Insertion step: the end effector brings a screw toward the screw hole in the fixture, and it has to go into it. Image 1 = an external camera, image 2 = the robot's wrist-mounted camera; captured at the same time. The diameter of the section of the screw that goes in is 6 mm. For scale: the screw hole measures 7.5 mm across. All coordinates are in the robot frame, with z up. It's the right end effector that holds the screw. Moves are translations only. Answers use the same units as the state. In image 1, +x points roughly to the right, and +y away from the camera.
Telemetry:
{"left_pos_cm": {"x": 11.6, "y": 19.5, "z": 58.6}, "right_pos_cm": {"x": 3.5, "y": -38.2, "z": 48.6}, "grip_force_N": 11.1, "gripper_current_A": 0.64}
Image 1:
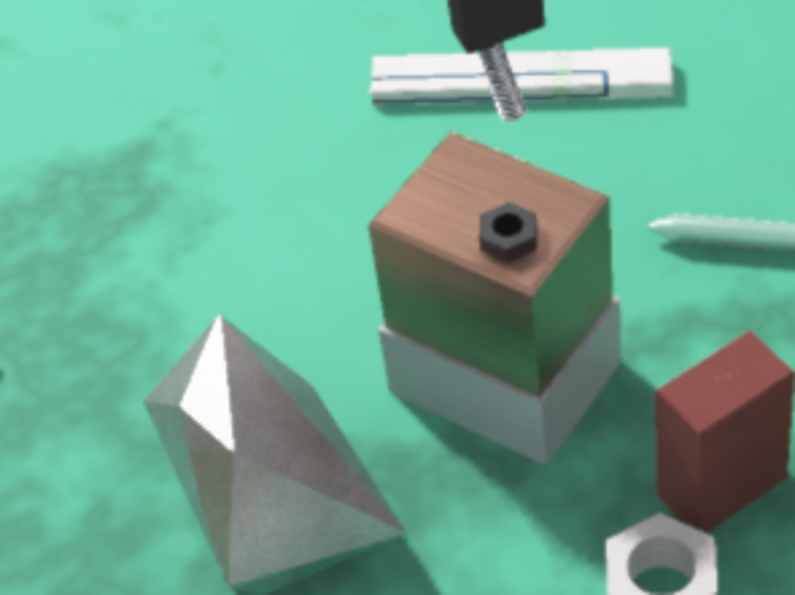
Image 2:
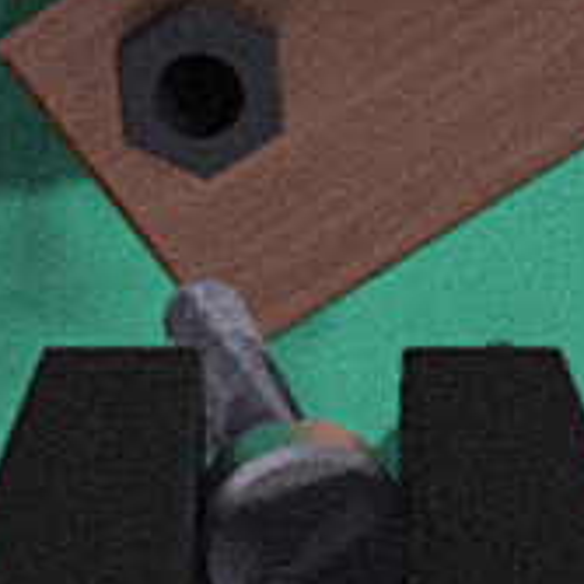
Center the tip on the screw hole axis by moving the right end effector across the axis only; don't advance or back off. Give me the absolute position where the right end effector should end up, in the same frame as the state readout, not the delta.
{"x": 3.2, "y": -38.6, "z": 48.6}
